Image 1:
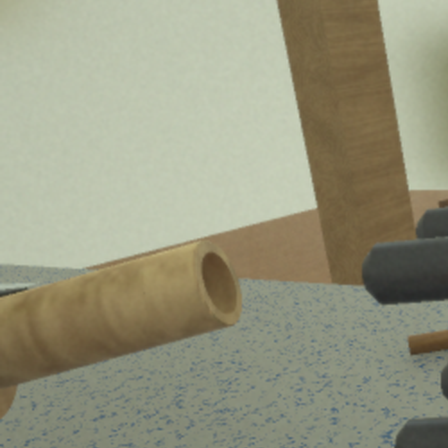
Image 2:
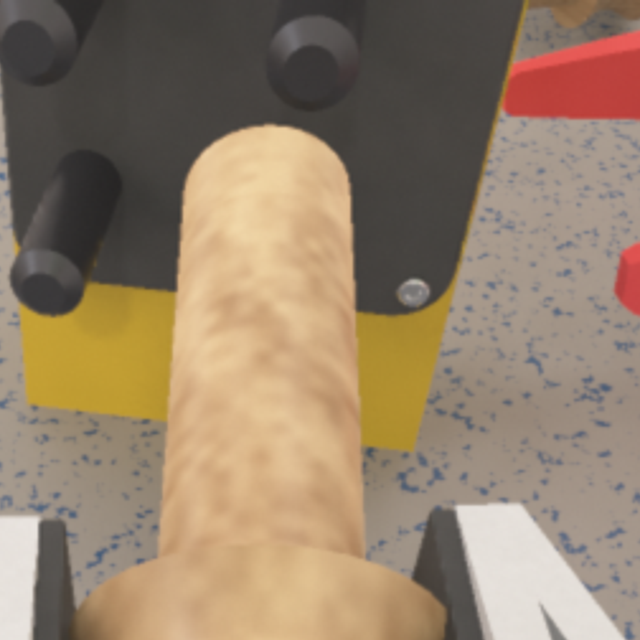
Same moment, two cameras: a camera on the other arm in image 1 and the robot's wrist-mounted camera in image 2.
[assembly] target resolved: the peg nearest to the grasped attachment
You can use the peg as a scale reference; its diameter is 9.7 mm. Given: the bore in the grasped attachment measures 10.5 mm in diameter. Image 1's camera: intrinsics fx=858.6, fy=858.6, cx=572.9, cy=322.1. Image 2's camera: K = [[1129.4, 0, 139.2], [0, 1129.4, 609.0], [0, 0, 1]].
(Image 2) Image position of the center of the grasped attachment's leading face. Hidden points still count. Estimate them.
x=266, y=196
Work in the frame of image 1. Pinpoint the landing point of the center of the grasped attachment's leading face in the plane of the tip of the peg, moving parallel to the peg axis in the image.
x=372, y=270
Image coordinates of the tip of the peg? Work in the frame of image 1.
x=368, y=275
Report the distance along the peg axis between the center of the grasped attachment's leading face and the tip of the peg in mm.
26 mm
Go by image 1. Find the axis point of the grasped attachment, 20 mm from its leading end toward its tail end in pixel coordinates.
x=105, y=314
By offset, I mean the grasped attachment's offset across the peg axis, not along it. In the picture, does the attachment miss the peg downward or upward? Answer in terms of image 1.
It misses upward in the picture.
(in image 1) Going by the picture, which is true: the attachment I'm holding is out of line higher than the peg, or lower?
higher
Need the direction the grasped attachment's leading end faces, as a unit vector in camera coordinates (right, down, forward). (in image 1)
[0.96, -0.26, -0.08]
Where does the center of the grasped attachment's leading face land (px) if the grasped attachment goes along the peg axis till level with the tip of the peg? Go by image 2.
x=291, y=69
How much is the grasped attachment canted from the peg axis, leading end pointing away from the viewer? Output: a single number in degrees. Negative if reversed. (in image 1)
+4
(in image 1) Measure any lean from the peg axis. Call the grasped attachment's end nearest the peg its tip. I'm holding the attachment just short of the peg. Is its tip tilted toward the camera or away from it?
Away from the camera.
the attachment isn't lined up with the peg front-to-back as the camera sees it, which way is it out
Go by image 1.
back, away from the camera
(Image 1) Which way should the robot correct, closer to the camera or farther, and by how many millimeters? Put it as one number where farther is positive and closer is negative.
-2 mm
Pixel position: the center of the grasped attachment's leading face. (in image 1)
x=219, y=283
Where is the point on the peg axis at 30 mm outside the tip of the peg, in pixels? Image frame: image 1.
x=189, y=290
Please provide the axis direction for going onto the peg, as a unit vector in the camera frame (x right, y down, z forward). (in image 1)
[0.99, -0.07, -0.13]
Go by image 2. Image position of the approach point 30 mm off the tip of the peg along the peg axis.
x=284, y=226
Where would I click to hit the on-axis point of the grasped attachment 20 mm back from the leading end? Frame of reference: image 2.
x=263, y=363
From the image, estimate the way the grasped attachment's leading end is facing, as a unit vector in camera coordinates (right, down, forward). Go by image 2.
[0.07, -0.85, 0.52]
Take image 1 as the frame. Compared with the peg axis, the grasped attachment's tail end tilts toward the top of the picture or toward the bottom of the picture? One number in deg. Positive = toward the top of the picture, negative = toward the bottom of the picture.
-10
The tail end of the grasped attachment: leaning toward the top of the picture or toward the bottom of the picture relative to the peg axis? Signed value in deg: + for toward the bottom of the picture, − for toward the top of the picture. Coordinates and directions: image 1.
+10
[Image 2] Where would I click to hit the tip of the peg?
x=310, y=73
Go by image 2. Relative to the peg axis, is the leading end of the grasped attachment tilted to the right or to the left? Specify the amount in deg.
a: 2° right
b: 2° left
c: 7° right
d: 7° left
d
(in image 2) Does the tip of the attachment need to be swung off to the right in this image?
Yes.
